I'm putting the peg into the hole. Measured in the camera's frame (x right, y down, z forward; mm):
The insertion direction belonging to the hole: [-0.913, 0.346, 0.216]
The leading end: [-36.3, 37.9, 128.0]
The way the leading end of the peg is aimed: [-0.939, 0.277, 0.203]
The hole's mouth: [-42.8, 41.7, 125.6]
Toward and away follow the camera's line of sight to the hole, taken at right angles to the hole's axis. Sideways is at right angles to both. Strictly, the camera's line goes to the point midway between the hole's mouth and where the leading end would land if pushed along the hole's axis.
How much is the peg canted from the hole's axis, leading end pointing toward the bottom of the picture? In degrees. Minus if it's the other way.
-4
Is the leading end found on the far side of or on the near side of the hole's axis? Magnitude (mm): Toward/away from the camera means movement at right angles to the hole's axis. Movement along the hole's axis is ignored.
Far side, 3.6 mm
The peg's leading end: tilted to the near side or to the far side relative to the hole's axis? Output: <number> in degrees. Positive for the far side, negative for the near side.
-2
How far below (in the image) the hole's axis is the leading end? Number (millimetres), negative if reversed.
-2.0
